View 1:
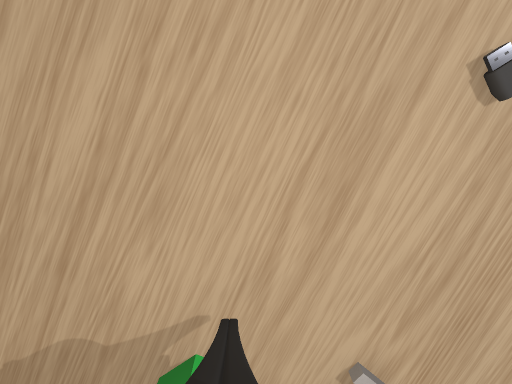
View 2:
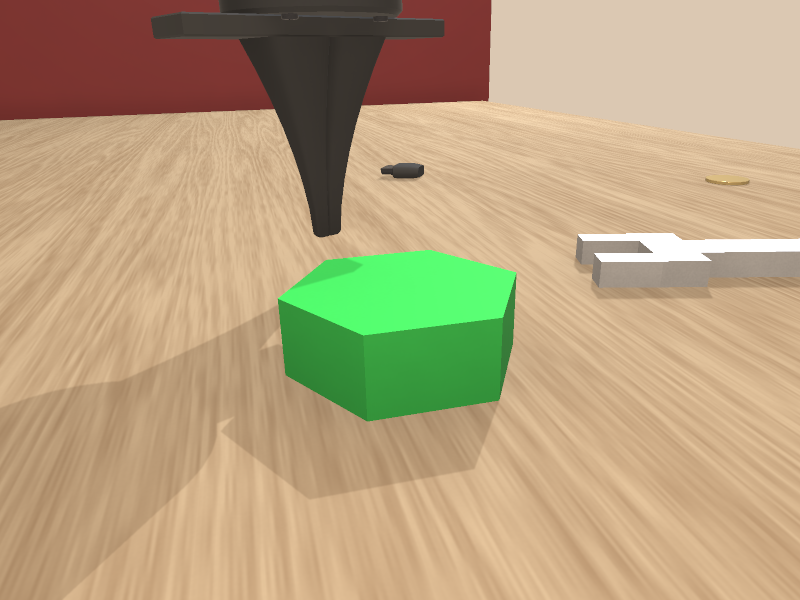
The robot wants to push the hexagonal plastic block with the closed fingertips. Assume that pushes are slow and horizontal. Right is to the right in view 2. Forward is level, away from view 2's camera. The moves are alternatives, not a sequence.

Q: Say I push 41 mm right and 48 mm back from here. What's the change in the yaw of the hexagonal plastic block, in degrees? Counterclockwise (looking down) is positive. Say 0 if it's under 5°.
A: -21

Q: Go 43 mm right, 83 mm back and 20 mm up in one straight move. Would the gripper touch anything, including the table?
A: No.

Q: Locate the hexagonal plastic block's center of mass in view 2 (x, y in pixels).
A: (403, 322)

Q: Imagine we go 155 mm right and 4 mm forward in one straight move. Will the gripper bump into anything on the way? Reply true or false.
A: false

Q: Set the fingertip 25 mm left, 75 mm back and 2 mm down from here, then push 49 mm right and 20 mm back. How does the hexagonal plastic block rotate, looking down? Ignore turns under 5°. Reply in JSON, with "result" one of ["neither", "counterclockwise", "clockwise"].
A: {"result": "counterclockwise"}

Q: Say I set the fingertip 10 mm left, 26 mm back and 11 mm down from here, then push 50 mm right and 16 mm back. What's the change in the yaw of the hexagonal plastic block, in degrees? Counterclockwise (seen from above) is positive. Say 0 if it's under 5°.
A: -20

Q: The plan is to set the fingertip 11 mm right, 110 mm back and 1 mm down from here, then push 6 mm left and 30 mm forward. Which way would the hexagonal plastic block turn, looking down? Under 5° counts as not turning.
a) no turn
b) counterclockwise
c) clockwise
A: c

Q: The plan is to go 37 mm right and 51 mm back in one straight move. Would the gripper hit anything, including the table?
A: Yes.

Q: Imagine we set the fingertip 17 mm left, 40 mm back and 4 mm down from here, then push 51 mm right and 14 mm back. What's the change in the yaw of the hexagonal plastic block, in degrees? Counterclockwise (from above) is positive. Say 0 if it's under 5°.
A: -34

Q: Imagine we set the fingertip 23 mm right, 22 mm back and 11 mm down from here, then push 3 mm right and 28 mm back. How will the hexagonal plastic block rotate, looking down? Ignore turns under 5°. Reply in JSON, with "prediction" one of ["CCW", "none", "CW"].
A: {"prediction": "none"}

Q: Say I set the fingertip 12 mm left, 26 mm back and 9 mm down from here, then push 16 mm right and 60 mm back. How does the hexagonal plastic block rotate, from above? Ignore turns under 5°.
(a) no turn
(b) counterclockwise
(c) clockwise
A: b

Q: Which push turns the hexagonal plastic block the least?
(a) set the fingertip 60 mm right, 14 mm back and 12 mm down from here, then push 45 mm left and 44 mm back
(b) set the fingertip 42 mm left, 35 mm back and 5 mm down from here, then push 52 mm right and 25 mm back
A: (b)

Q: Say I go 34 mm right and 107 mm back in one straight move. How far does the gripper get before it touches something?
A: About 42 mm

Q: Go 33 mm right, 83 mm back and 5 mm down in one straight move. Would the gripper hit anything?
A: Yes.
